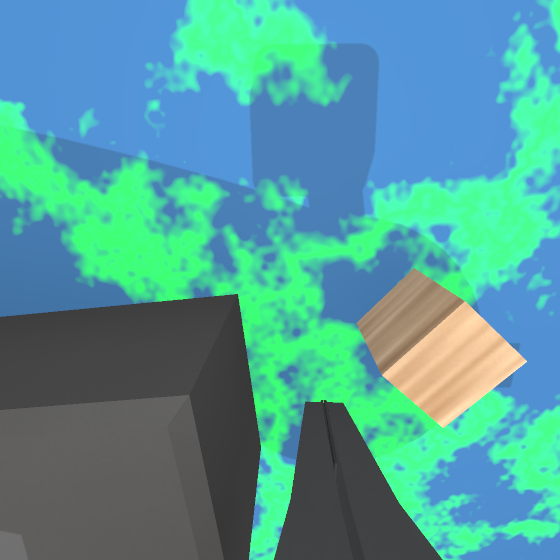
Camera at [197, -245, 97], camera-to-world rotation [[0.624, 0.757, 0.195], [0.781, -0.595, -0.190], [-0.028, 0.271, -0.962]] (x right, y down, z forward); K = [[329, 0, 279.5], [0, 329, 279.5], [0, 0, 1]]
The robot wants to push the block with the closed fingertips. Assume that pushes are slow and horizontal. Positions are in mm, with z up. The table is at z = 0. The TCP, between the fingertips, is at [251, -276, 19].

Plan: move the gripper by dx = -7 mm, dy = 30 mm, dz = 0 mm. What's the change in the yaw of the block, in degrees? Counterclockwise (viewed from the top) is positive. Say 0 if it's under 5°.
-41

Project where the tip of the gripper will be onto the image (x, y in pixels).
[402, 338]
